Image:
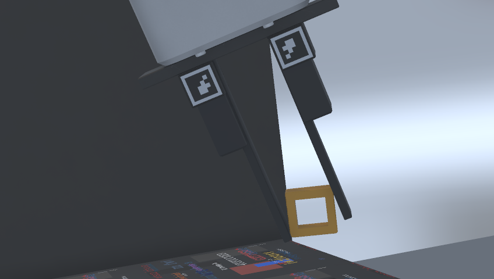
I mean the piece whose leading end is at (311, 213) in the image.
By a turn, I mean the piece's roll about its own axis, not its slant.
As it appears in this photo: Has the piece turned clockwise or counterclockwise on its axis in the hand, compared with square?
clockwise
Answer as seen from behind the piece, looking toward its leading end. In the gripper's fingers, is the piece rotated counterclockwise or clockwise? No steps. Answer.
counterclockwise
